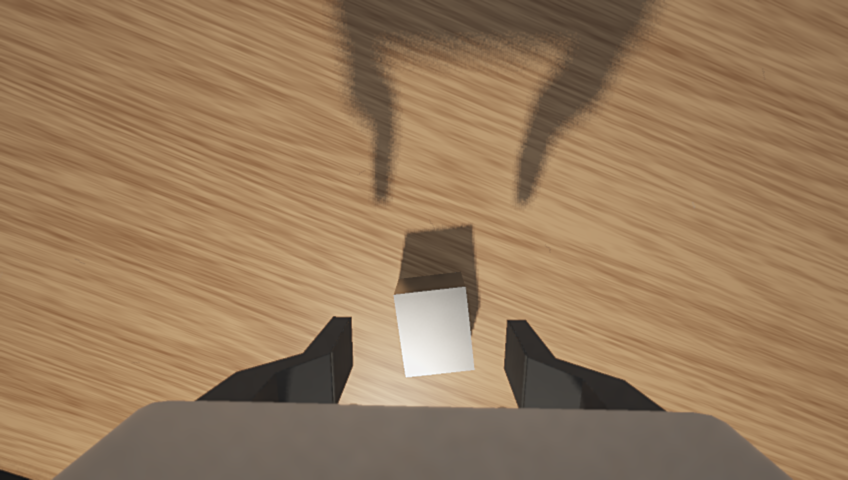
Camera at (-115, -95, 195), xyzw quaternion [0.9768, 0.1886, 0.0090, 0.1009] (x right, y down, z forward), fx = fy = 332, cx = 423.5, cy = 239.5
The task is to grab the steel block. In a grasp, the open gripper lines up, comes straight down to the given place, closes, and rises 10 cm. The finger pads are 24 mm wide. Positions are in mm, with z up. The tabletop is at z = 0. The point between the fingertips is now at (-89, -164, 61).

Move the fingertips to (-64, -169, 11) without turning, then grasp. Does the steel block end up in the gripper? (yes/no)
no
